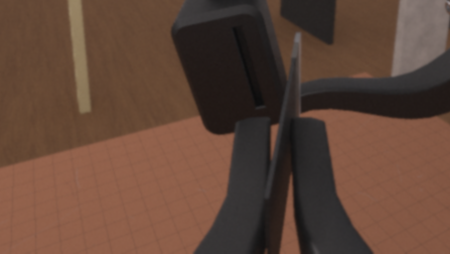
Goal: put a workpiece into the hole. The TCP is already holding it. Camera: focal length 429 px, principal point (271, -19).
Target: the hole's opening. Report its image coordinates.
(248, 68)
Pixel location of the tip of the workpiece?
(298, 73)
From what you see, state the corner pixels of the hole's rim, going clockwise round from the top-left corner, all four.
(231, 28), (240, 26), (264, 106), (256, 108)
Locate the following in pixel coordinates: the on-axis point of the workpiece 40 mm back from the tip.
(272, 234)
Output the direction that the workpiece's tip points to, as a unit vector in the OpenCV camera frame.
[0.15, -0.38, 0.91]
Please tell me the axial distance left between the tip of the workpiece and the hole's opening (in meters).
0.0030 m
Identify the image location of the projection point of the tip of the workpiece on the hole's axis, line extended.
(248, 76)
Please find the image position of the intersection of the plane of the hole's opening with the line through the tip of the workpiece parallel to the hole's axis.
(297, 66)
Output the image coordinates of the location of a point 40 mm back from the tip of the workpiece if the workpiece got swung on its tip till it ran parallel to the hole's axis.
(312, 231)
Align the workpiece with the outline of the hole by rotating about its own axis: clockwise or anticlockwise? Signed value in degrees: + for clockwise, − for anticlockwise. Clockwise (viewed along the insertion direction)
-12.4
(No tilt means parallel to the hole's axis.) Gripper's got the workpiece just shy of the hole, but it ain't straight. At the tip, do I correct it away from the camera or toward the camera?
Away
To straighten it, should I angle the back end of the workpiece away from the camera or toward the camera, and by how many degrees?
Toward the camera, 1.7 degrees
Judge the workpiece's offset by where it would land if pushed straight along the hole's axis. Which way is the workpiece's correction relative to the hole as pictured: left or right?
Left
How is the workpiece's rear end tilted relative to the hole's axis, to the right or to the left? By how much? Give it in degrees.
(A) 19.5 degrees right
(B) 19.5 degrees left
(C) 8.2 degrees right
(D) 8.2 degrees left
D
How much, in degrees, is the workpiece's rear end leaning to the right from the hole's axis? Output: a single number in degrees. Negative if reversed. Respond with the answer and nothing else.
-8.2
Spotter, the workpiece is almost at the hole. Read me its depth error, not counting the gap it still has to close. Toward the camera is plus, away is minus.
+0.7 mm
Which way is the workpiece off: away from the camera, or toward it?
toward
